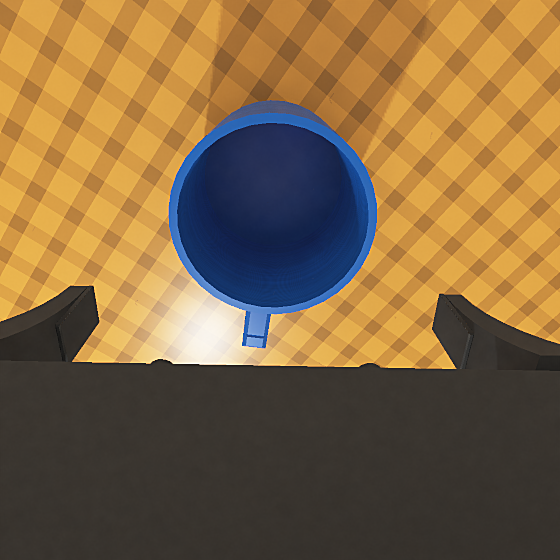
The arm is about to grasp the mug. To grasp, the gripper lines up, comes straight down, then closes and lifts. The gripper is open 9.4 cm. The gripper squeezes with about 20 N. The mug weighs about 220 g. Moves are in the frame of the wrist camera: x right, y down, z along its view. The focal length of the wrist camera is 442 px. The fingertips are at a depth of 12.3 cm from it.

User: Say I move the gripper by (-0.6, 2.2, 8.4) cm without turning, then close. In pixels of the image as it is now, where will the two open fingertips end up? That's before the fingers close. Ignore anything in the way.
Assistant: (159, 340) and (360, 344)

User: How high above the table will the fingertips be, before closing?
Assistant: 8.0 cm

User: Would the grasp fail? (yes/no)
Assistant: yes

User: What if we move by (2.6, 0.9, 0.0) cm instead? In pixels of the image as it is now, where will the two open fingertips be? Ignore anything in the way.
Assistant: (190, 337) and (526, 344)

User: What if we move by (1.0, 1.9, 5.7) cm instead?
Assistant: (180, 344) and (410, 349)

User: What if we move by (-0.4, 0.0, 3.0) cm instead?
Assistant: (121, 299) and (393, 305)

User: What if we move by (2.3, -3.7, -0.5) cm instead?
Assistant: (175, 163) and (525, 174)
